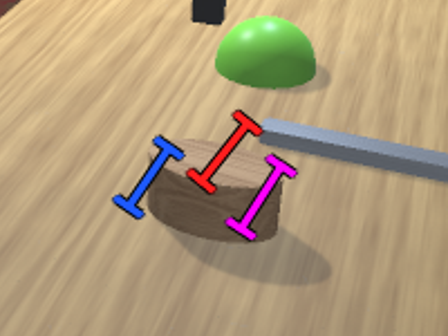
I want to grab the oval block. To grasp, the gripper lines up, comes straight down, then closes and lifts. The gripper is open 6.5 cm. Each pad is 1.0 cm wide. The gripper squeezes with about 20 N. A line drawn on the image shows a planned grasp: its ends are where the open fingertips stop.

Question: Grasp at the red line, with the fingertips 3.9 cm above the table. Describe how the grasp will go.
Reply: The fingers miss it, and close on air.
